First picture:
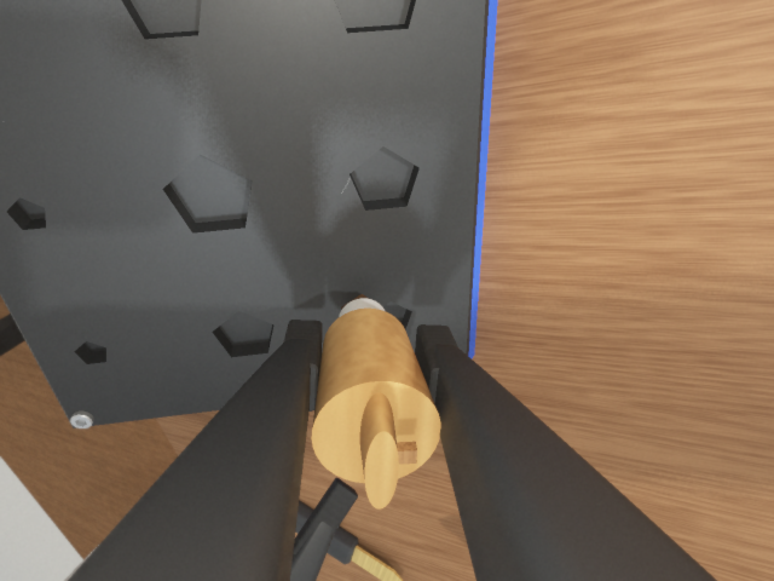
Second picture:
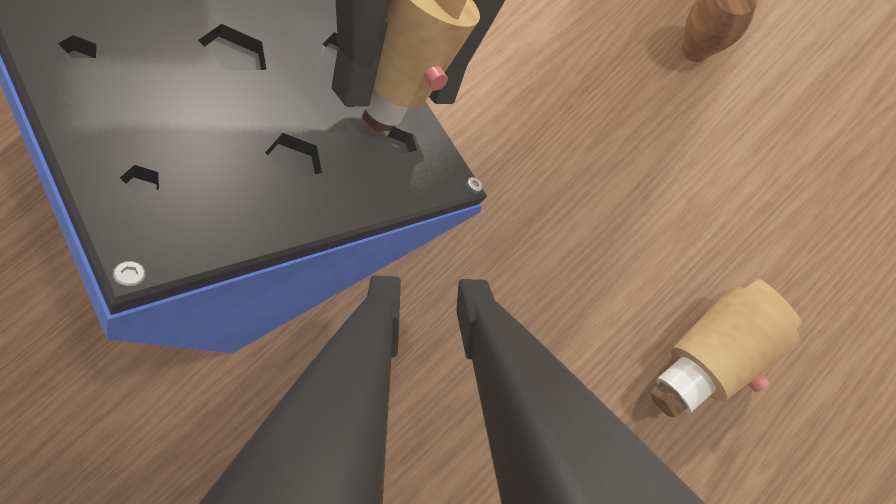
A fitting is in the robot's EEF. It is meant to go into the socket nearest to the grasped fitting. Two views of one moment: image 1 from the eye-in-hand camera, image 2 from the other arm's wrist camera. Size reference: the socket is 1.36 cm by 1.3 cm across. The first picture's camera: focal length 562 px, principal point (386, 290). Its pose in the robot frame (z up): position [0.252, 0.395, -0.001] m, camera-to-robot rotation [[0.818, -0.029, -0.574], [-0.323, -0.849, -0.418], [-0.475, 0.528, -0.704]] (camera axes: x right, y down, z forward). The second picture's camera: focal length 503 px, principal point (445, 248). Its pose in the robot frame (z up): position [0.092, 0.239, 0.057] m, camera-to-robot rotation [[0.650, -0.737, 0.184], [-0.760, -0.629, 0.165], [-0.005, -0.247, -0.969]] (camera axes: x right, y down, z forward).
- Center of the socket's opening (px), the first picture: (391, 319)
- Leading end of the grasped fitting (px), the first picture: (361, 311)
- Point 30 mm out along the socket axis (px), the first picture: (406, 385)
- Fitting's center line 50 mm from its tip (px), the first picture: (375, 426)
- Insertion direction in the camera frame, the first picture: [-0.13, -0.57, 0.81]
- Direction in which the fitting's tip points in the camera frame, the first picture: [-0.11, -0.50, 0.86]
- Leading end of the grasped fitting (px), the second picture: (377, 121)
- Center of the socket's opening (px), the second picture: (402, 140)
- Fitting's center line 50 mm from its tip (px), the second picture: (432, 2)
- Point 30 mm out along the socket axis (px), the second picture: (439, 85)
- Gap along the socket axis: 3.7 mm
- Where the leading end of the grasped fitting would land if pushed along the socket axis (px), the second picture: (373, 128)
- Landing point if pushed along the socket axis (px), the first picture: (360, 304)
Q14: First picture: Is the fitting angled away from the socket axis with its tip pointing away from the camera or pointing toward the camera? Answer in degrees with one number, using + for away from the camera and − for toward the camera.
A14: 5
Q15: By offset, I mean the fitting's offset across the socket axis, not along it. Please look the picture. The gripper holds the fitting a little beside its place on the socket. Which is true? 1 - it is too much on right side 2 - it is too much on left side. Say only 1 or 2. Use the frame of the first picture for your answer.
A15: 2
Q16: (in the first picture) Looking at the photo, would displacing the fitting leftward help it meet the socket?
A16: No
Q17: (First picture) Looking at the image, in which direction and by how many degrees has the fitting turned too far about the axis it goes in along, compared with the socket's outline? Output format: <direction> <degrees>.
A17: clockwise 5
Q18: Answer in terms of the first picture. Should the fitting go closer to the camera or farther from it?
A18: Farther
